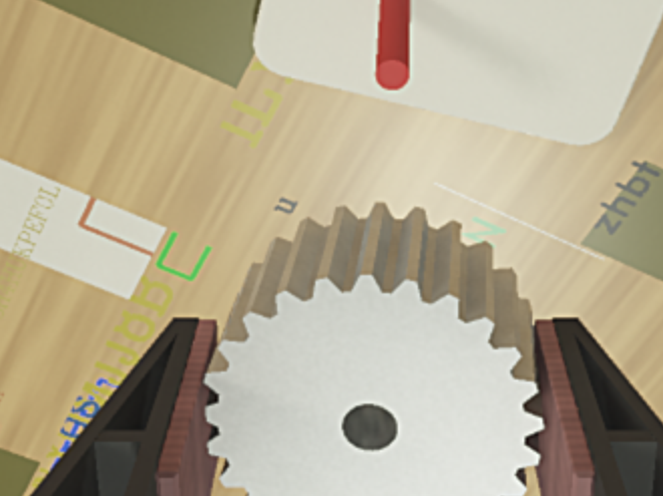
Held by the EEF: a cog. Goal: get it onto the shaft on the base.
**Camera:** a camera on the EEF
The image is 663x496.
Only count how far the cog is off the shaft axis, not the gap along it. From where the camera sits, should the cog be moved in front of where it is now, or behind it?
behind
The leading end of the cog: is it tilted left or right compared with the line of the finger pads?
Right
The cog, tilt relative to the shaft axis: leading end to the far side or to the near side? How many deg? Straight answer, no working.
Far side, 11 degrees
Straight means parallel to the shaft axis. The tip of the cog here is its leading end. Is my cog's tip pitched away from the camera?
Yes.
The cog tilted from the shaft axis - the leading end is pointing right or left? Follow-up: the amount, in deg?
Right, 3 degrees
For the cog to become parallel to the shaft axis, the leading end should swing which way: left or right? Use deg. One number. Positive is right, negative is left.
-3
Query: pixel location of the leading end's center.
(382, 341)
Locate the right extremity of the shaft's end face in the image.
(409, 76)
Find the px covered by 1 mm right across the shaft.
5.3
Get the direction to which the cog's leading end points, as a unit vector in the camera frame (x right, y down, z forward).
[0.08, -0.40, 0.91]
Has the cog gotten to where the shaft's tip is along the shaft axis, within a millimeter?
No
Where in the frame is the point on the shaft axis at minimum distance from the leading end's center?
(382, 359)
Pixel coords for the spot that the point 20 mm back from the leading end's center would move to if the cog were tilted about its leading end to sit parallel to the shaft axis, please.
(378, 452)
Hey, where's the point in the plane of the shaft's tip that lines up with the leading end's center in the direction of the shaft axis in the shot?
(392, 60)
